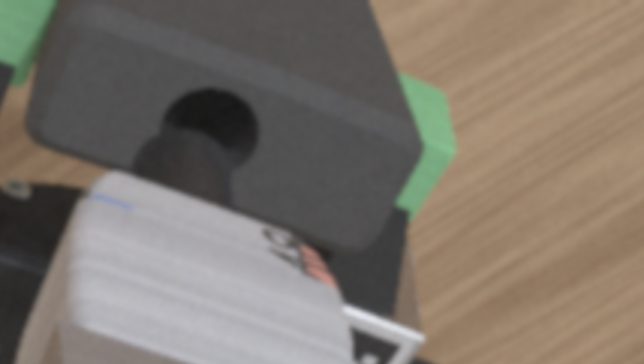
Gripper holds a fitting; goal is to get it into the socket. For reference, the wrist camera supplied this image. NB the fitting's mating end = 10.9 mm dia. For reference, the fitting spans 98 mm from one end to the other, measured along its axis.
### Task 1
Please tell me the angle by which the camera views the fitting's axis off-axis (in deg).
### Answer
26 degrees
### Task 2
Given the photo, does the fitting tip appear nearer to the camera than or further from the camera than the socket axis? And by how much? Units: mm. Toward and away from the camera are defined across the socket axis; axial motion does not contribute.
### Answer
Nearer, 2.7 mm
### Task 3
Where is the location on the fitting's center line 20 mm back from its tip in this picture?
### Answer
[181, 259]
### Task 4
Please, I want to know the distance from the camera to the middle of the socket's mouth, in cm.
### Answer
17.5 cm
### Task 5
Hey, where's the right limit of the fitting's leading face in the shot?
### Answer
[228, 170]
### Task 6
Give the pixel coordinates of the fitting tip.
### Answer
[181, 172]
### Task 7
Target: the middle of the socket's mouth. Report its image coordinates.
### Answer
[209, 132]
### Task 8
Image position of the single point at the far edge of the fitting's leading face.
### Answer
[183, 213]
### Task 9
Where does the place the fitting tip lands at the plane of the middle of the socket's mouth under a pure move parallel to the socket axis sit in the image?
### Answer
[179, 113]
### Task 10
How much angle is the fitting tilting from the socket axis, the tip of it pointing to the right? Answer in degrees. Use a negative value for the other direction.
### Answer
1
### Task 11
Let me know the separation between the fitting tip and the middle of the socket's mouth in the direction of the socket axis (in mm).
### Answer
16.4 mm
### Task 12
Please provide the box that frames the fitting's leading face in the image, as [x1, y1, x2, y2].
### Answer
[133, 129, 228, 213]
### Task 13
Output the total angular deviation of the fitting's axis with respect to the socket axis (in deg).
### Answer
1 degree
